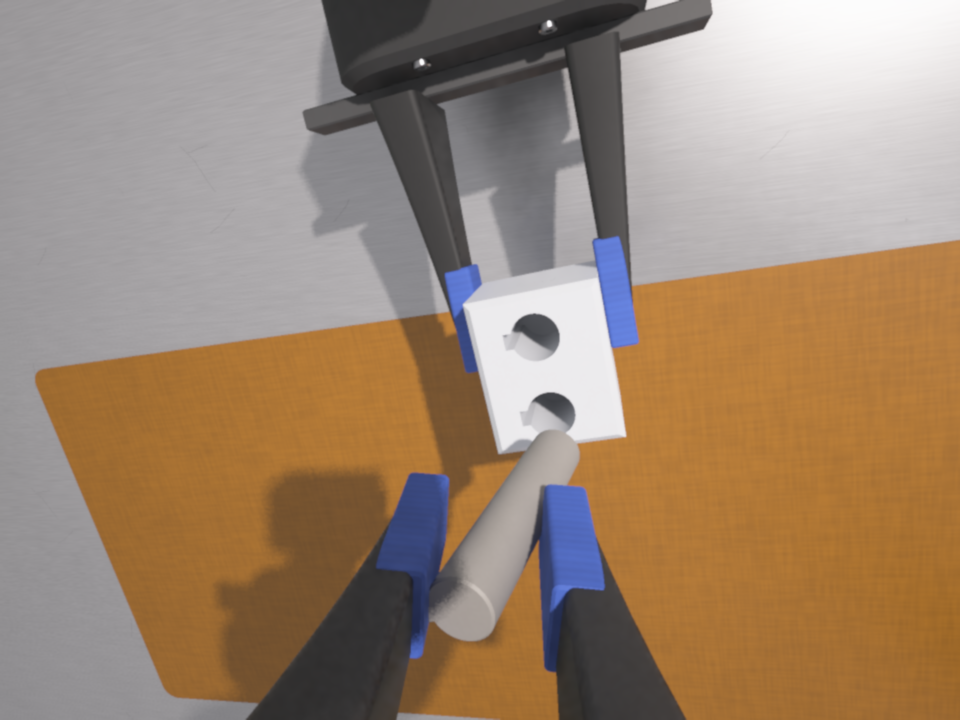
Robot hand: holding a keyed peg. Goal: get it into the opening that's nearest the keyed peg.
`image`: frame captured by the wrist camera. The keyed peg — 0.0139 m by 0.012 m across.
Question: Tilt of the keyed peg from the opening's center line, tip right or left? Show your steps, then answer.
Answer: Tip at [555, 451]
50 mm back along its center line: [478, 578]
If it were straight, that would be at [539, 582]
The difference has a component of 61.6 px left
At about 6.01 px/mm, that's 61.6 / 6.01 = 10.2 mm
Its rear end leans asin(10.2 / 50) = 12° that way, so its tip points right
So: right

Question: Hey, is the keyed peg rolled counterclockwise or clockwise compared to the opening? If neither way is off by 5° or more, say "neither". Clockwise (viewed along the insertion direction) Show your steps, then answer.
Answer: Across its tip, its midline runs from [547, 431] to [564, 471]
Matched to the opening, that would run from [551, 430] to [560, 471]
So it's rolled about 12° counterclockwise
So: counterclockwise

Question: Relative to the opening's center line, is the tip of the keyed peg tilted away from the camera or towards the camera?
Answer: towards

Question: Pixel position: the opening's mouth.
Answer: [551, 414]

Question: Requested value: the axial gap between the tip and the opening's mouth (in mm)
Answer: 21.9 mm

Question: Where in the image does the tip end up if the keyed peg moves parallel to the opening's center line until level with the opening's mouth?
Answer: [559, 417]

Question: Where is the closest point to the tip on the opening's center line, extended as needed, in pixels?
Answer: [546, 448]
